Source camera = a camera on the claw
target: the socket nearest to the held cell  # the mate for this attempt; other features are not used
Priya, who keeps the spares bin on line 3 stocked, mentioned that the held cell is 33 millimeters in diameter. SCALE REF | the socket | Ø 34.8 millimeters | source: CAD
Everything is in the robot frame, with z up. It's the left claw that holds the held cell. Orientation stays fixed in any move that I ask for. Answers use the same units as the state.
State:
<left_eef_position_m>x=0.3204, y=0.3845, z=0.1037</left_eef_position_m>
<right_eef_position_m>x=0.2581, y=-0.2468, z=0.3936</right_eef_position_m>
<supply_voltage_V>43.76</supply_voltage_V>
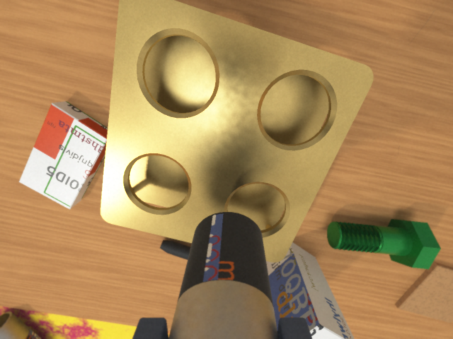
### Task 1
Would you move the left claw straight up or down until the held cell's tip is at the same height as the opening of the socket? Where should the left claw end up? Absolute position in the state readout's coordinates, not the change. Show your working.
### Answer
Now at x=0.3204, y=0.3845, z=0.1037
Move by x=0.0000, y=0.0000, z=-0.0253
x: 0.3204 + 0.0000 = 0.3204
y: 0.3845 + 0.0000 = 0.3845
z: 0.1037 - 0.0253 = 0.0784
Answer: x=0.3204, y=0.3845, z=0.0784

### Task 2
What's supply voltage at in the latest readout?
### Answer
43.76 V
